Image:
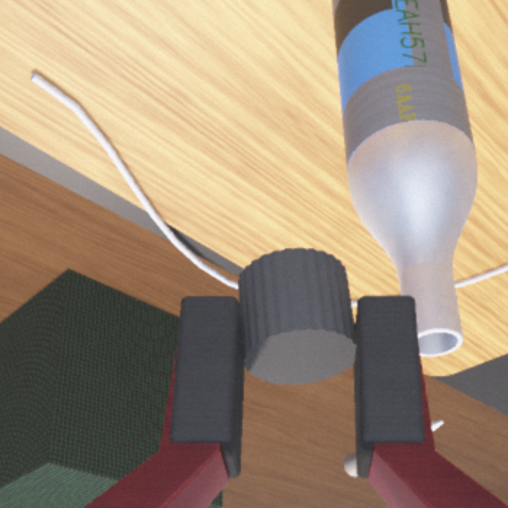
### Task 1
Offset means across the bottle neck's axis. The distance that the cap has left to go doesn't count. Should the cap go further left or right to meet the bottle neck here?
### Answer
right
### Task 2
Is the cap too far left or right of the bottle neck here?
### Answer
left
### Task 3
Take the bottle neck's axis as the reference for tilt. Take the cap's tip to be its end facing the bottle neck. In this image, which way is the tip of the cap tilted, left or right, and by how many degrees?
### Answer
Left, 3 degrees
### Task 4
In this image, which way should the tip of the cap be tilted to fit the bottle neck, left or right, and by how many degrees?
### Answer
Right, 3 degrees
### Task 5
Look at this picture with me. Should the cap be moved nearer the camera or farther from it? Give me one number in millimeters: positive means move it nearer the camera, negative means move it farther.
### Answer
-29.9 mm
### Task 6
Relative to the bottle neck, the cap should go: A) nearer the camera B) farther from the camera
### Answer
B
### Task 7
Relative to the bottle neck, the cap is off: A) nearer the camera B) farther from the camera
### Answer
A
